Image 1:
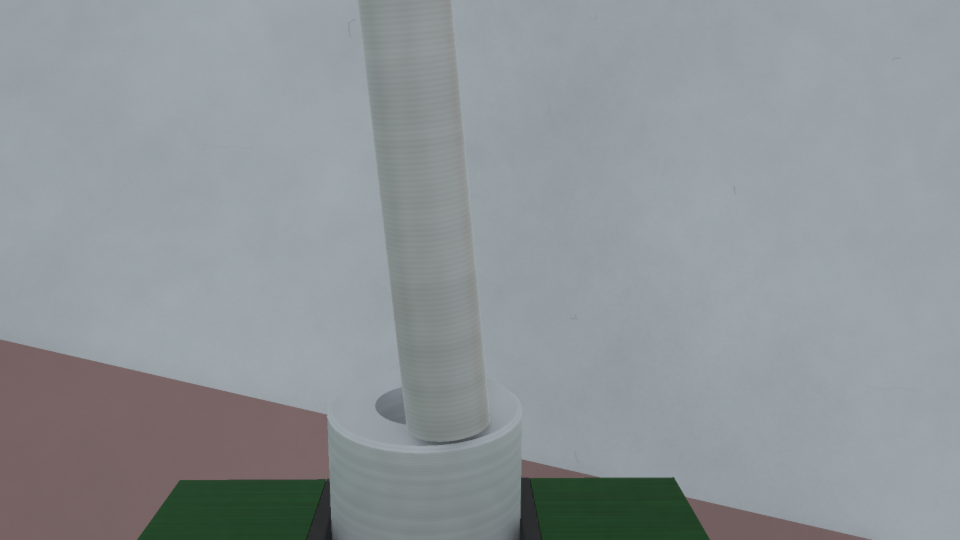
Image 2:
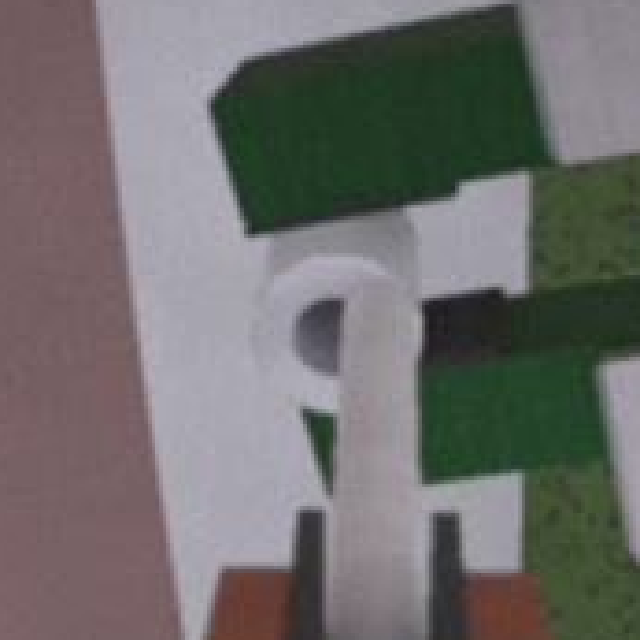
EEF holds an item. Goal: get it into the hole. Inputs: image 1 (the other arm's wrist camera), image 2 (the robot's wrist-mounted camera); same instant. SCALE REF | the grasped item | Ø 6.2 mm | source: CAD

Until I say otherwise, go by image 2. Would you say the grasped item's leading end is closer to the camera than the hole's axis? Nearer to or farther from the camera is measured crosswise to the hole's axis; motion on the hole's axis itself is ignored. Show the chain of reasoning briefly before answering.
Image 2: leading end at [378, 310], hole at [335, 337]
Image 1: leading end at [448, 423], hole at [425, 404]
Let g be the gap along the axis, d the offset away from image 2's camera, and s the offset to the right in image 2
s ≈ 3.7 mm
In image 2 it looks -2.8 mm out along the axis: 0.41 g + 0.91 d - 0.03 s = -2.8
In image 1 it looks -1.4 mm out along the axis: 0.91 g + 0.14 d - 0.39 s = -1.4
Solving: g = 0.5 mm, d = -3.2 mm
Answer: yes
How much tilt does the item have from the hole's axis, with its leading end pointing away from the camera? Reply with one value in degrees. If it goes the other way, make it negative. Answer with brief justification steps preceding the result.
If it were straight, the item would be seen about 23° from end-on
It's seen about 28° from end-on
Its rear end leans 28 - 23 = 5° farther from the camera, so its leading end points closer to the camera
Answer: -5
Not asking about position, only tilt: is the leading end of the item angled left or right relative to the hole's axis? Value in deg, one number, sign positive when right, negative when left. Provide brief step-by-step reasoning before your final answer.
Leading end at [378, 310]
30 mm back along its center line: [376, 511]
If it were straight, that would be at [373, 477]
The difference has a component of 4.7 px right
At about 14.2 px/mm, that's 4.7 / 14.2 = 0.3 mm
Its rear end leans asin(0.3 / 30) = 1° that way, so its leading end points left
Answer: -1
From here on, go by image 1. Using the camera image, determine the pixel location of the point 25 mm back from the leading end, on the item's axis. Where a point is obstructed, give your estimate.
[413, 85]
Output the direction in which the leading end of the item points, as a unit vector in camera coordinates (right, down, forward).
[0.09, 0.96, 0.27]
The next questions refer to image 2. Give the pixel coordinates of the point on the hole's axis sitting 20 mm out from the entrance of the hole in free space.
[325, 443]
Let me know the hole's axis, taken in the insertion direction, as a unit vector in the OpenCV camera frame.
[-0.03, -0.53, 0.85]
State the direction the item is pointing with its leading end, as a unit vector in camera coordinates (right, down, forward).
[-0.03, -0.61, 0.79]
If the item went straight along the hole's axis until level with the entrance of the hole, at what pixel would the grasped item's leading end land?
[378, 308]
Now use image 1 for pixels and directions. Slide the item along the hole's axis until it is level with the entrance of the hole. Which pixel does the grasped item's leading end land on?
[448, 428]
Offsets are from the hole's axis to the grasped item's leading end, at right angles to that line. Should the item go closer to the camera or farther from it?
Farther
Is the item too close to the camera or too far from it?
Too close
